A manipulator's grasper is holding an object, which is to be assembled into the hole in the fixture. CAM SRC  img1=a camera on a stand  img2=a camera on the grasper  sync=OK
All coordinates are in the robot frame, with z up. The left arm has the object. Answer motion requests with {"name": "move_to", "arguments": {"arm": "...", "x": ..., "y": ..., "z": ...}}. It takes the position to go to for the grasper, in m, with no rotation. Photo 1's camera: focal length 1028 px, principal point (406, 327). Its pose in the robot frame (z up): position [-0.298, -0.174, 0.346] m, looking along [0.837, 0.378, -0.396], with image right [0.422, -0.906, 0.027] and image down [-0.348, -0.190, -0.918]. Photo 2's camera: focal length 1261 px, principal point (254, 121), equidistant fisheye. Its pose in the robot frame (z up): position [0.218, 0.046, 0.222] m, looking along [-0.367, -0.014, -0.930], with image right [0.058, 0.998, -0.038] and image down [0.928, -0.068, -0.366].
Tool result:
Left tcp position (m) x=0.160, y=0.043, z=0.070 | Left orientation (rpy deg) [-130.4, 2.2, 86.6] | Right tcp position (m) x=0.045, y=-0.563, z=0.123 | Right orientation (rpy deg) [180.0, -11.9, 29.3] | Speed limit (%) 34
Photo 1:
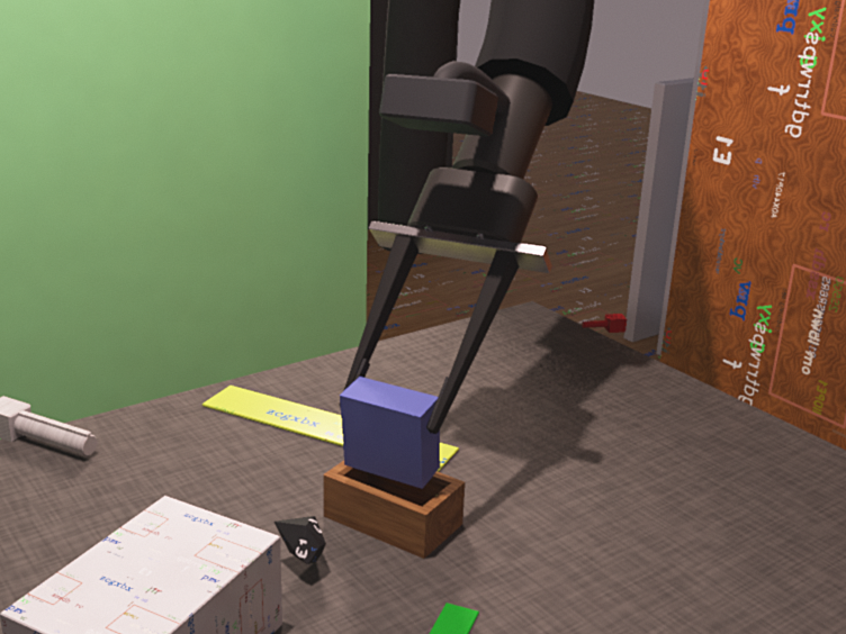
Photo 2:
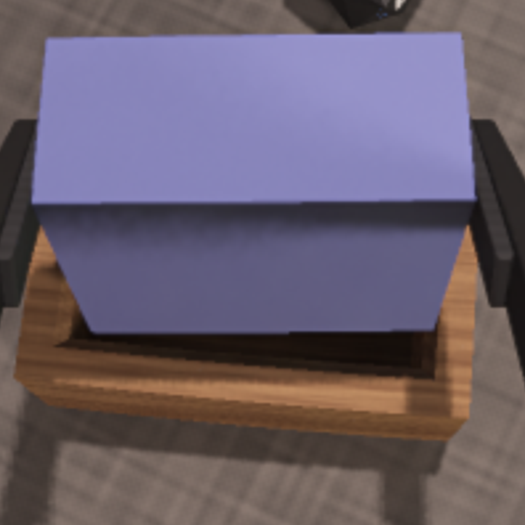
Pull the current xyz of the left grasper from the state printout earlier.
x=0.160, y=0.043, z=0.070
